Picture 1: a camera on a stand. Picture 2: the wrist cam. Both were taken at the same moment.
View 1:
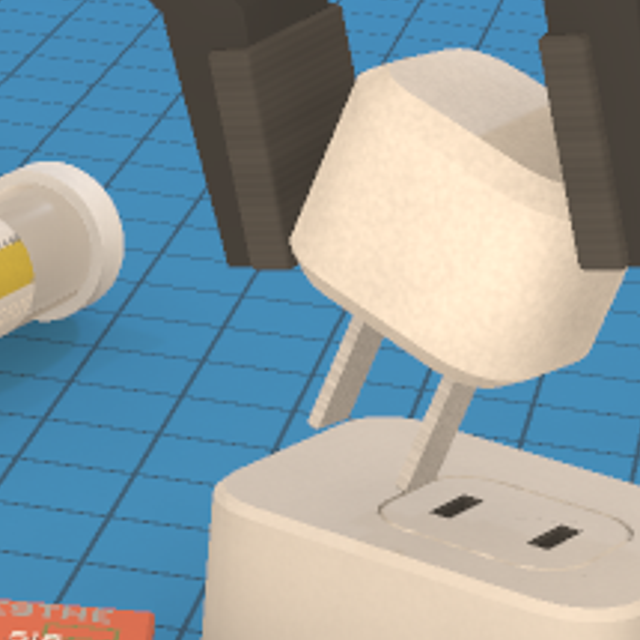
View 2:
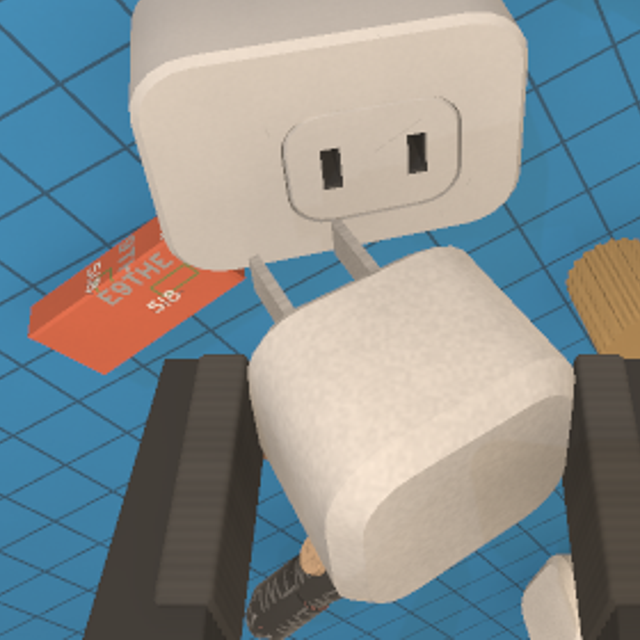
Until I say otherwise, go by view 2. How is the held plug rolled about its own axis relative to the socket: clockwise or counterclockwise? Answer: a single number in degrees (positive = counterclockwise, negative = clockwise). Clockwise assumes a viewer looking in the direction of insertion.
0
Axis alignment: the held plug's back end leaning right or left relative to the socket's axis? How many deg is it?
Right, 18 deg
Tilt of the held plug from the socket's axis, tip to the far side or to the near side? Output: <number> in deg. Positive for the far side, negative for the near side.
1
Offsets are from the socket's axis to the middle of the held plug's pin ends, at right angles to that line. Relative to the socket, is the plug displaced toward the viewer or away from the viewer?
Away from the viewer
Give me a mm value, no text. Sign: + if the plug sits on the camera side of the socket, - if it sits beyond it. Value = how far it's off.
-7.1
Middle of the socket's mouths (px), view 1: x=505, y=521
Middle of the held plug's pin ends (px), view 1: x=370, y=453
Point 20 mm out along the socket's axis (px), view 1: x=522, y=351
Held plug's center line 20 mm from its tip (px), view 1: x=436, y=301
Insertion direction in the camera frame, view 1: [-0.08, 0.96, 0.27]
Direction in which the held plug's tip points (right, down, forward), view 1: [-0.35, 0.85, 0.39]
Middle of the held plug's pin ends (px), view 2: x=296, y=252
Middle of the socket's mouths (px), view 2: x=374, y=161
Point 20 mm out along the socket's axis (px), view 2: x=407, y=263
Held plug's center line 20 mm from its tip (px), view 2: x=365, y=348
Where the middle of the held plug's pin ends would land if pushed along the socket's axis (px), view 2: x=290, y=219
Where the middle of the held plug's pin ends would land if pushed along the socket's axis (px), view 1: x=365, y=509
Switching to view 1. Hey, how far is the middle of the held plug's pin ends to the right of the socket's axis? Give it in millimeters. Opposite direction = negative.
-15.7
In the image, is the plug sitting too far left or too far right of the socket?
Left
